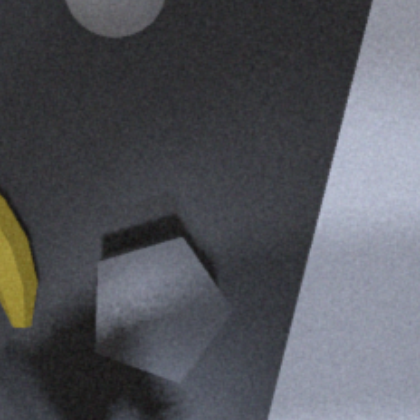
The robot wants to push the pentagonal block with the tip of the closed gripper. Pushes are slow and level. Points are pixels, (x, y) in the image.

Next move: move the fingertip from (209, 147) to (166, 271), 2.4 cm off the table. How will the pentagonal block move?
It slides along with almost no turn.
